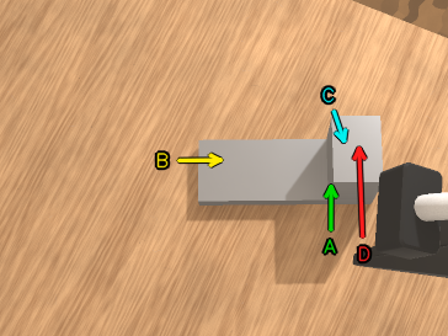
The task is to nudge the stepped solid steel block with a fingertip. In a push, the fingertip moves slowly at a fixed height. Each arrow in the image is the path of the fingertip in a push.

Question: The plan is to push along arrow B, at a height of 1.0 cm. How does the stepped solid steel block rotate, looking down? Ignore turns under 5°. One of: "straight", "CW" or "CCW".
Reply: straight
